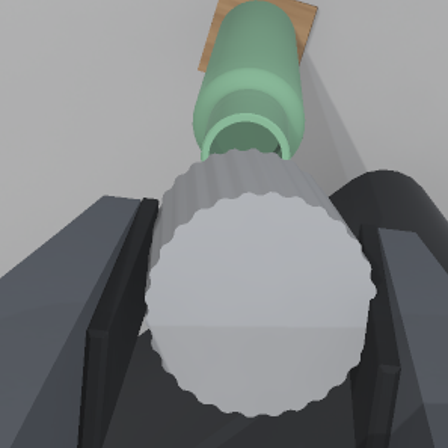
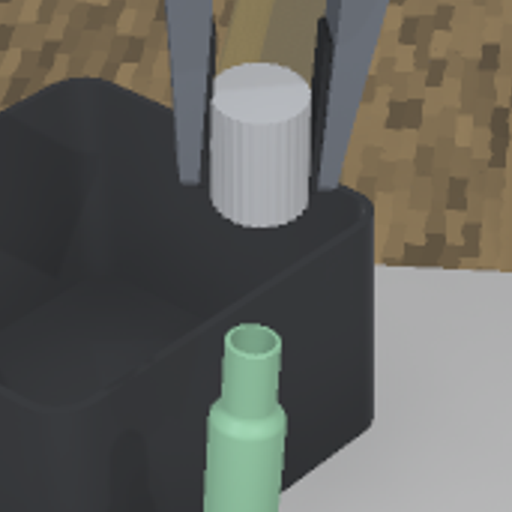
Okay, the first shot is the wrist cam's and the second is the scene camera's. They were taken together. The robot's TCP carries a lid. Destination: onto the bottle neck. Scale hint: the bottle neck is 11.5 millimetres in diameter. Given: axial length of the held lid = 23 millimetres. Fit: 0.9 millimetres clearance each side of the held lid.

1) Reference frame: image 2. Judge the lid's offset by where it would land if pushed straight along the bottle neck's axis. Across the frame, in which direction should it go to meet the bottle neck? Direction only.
right

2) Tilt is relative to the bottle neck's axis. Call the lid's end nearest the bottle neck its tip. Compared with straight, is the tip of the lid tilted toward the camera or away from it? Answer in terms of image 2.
The tip is tilted 7° away from the camera.

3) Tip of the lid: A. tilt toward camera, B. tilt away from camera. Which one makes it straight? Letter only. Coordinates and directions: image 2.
A

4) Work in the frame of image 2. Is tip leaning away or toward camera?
away

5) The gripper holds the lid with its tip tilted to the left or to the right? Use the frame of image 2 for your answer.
The tip is tilted to the right.

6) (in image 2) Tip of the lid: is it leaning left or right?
Right.
